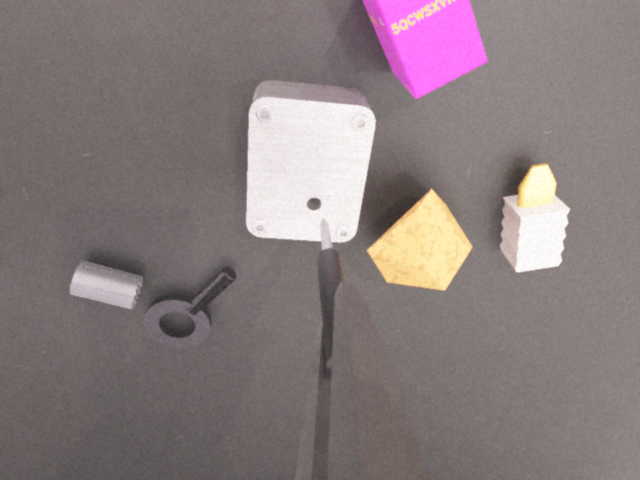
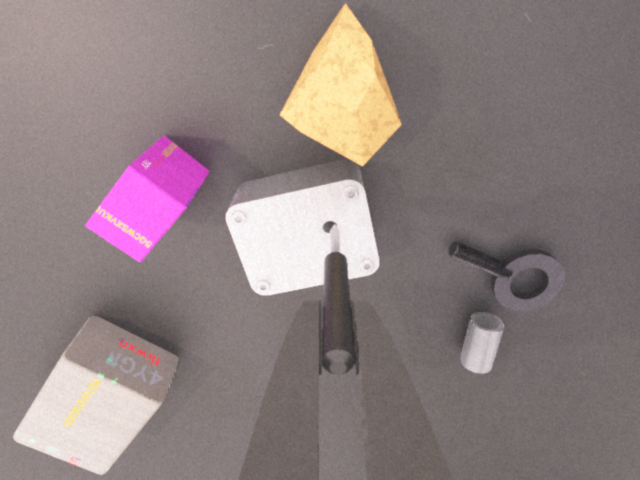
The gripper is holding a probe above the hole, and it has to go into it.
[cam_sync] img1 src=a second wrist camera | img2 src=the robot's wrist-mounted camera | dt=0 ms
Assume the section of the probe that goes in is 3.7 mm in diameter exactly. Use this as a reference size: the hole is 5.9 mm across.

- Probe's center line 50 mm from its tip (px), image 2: (336, 301)
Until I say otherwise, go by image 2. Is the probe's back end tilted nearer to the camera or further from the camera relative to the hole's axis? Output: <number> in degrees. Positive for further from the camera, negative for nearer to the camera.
0
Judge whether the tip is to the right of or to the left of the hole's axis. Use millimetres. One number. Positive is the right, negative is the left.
2
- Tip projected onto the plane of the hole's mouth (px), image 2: (334, 218)
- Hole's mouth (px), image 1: (314, 204)
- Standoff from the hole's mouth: 6 mm
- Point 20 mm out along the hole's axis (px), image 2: (331, 252)
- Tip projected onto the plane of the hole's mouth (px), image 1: (322, 211)
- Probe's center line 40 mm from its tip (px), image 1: (331, 280)
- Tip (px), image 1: (323, 218)
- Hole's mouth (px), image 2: (330, 227)
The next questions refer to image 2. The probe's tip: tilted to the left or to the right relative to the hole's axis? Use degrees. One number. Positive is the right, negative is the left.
1
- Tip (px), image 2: (334, 224)
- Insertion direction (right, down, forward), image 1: [-0.05, -0.54, 0.84]
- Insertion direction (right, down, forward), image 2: [0.00, -0.48, 0.88]
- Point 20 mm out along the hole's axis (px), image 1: (316, 231)
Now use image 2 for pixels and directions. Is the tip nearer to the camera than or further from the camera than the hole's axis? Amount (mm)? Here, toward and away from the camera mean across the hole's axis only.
Nearer, 4 mm
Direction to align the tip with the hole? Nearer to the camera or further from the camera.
Further
